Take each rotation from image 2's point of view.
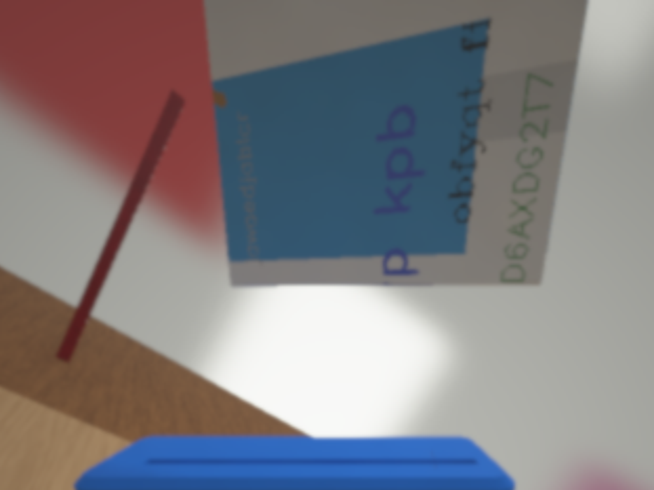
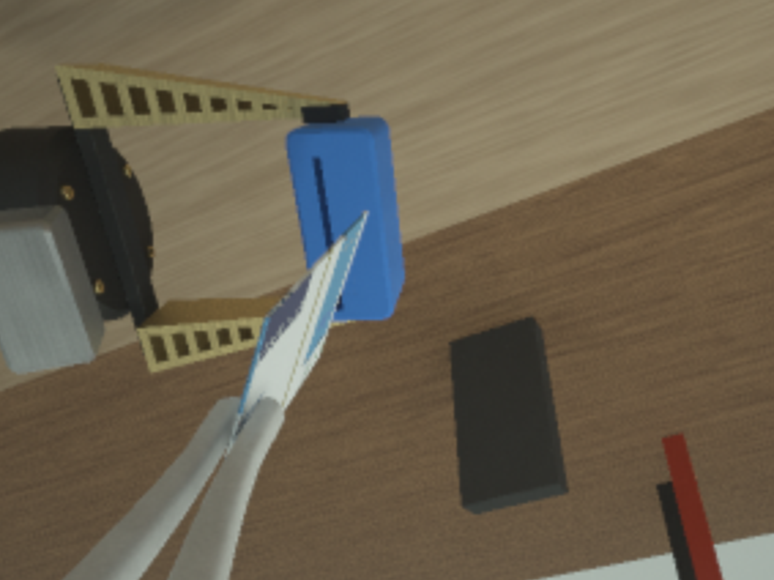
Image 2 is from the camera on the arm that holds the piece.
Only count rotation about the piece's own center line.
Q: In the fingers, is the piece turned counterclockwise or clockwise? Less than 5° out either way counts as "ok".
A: clockwise
